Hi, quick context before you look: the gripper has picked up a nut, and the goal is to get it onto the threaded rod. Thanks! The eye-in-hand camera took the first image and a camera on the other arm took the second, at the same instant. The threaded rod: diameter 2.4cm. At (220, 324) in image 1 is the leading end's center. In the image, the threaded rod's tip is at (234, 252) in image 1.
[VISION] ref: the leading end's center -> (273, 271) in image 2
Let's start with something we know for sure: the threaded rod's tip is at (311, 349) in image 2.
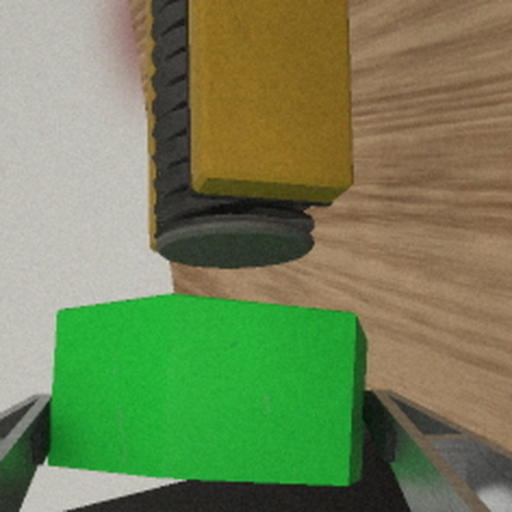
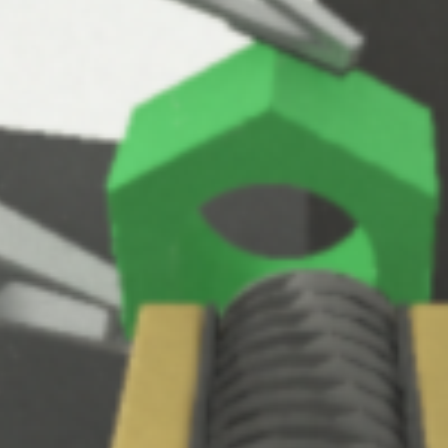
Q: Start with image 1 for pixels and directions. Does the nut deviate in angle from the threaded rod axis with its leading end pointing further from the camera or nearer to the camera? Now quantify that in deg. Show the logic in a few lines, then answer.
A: If it were straight, the nut would be seen about 82° from end-on
It's seen about 81° from end-on
Its back end leans 82 - 81 = 1° nearer to the camera, so its leading end points further from the camera
=> Further, 1°
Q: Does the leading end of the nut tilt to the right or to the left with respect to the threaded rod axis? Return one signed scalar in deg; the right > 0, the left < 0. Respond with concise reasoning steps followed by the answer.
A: Leading end at (220, 324)
20 mm back along its center line: (212, 470)
If it were straight, that would be at (222, 470)
The difference has a component of 9.6 px to the left
At about 7.31 px/mm, that's 9.6 / 7.31 = 1.3 mm
Its back end leans asin(1.3 / 20) = 4° that way, so its leading end points to the right
=> 4
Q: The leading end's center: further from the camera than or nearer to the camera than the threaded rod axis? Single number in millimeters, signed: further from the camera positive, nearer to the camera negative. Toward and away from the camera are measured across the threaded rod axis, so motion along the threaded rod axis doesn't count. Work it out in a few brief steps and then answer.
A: Image 1: leading end at (220, 324), threaded rod at (234, 252)
Image 2: leading end at (273, 271), threaded rod at (311, 349)
Let g be the gap along the axis, d the offset away from image 1's camera, and s the offset to the right in image 1
s ≈ -2.0 mm
In image 1 it looks 9.7 mm out along the axis: 0.97 g + 0.23 d = 9.7
In image 2 it looks -5.0 mm across the axis (right is positive): 0.97 d - 0.25 s = -5.0
Solving: g = 11.3 mm, d = -5.7 mm
=> -5.7
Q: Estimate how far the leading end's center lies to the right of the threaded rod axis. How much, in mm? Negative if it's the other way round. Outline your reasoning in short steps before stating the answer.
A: Leading end at (220, 324), threaded rod at (234, 252)
Gap along the axis ≈ 11.4 mm
Pushed straight on, it lands at (219, 242)
Its miss has a component of 14.4 px to the left
Scale that way ≈ 7.05 px/mm
Offset = 14.4 / 7.05 = 2.0 mm
=> -2.0
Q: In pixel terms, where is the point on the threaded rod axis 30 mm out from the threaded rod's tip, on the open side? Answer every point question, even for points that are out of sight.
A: (237, 458)
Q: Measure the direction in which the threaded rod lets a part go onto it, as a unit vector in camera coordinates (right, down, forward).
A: [-0.01, -1.00, 0.04]
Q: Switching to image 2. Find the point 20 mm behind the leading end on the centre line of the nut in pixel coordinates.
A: (282, 185)
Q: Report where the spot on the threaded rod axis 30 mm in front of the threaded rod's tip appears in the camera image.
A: (316, 222)
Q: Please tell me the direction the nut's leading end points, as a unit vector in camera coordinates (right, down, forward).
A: [-0.03, 0.66, -0.75]
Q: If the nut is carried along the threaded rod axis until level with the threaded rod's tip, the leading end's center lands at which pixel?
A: (268, 323)
